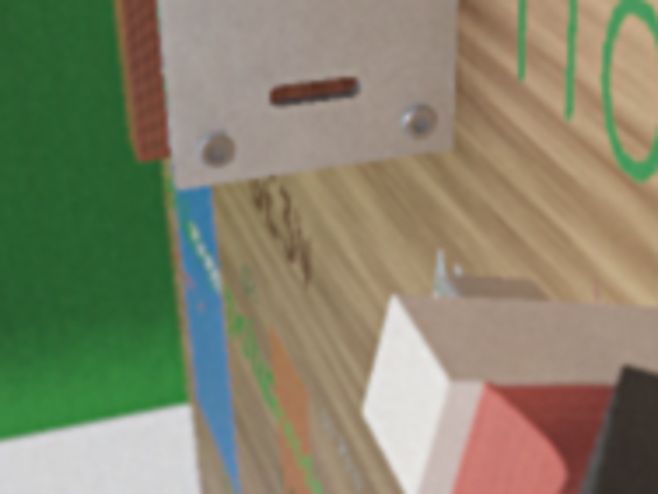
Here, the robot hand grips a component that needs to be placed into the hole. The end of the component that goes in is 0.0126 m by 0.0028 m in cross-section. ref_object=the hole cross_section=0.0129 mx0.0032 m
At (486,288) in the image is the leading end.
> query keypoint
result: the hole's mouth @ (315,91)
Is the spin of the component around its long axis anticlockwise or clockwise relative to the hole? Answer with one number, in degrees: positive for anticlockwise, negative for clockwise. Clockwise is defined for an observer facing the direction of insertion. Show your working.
Across its leading end, its midline runs from (483,299) to (489,276)
Matched to the hole, that would run from (486,298) to (486,277)
So it's rolled about 14° clockwise
Final answer: -14
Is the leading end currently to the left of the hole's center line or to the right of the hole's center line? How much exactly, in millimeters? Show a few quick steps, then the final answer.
Leading end at (486,288), hole at (315,91)
Gap along the axis ≈ 54.3 mm
Pushed straight in, it lands at (335,77)
Its miss has a component of 21.1 px to the right
Scale that way ≈ 7.28 px/mm
Offset = 21.1 / 7.28 = 2.9 mm
Final answer: Right, 2.9 mm
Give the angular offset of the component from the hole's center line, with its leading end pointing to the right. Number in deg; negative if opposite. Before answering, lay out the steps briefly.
Leading end at (486,288)
20 mm back along its center line: (563,391)
If it were straight, that would be at (564,397)
The difference has a component of 1.6 px to the left
At about 9.9 px/mm, that's 1.6 / 9.9 = 0.2 mm
Its back end leans asin(0.2 / 20) = 1° that way, so its leading end points to the right
Final answer: 1
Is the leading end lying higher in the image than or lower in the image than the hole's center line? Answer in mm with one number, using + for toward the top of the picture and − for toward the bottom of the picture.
1.5
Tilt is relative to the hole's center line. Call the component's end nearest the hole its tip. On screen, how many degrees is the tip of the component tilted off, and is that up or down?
2°, down
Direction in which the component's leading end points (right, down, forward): [-0.38, -0.51, 0.77]
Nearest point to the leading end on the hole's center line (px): (461,305)
